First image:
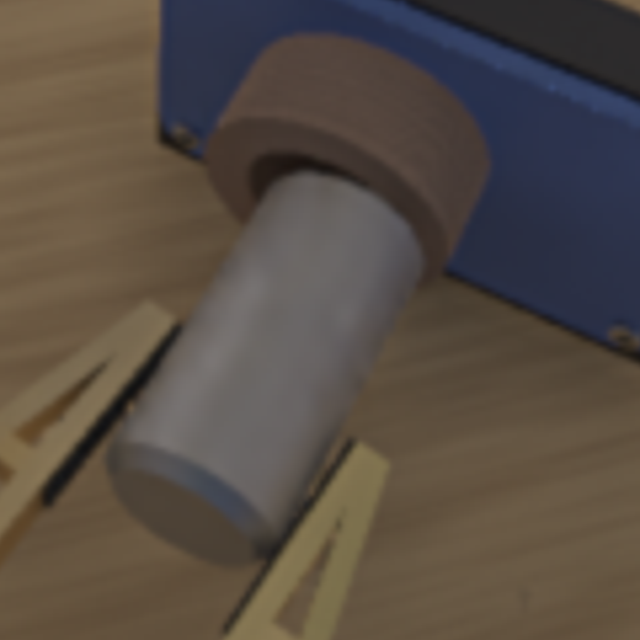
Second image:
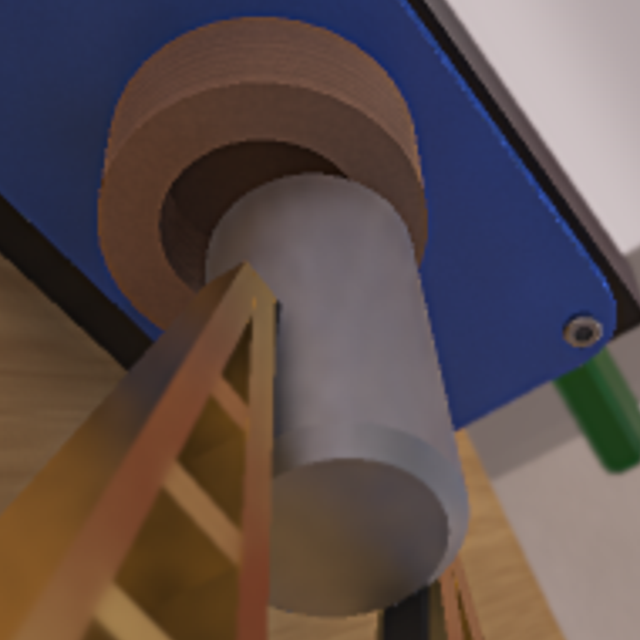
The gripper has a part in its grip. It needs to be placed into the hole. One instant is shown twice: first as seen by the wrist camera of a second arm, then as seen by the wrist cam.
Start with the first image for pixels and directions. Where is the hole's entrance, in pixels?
(322, 208)
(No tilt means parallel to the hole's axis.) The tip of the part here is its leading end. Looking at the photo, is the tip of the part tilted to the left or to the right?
To the right.
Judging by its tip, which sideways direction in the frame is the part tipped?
Right
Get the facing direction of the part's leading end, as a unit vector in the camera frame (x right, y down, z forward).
[0.45, -0.67, 0.59]
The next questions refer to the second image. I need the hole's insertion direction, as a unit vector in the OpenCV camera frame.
[-0.07, -0.65, 0.76]
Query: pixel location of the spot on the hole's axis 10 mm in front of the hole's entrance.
(264, 287)
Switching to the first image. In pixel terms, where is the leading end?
(349, 223)
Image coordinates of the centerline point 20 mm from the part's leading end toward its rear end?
(279, 347)
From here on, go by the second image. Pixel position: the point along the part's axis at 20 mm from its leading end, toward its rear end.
(322, 367)
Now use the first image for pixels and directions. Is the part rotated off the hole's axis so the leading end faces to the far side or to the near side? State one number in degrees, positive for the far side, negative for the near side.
+3
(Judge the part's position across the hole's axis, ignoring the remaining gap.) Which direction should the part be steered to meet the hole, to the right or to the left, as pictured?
It should be steered to the left.
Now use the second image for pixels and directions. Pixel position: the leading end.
(309, 256)
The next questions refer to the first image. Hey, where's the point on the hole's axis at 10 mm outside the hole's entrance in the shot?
(289, 269)
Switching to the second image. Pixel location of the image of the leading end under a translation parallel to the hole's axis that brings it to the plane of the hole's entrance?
(309, 246)
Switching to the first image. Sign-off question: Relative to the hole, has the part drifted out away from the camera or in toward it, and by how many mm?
In toward the camera, 3.3 mm
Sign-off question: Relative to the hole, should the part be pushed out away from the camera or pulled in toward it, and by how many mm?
Out away from the camera, 3.3 mm
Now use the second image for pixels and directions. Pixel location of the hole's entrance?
(264, 231)
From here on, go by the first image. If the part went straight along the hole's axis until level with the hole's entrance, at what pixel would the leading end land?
(355, 211)
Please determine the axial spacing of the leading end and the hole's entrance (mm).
1.9
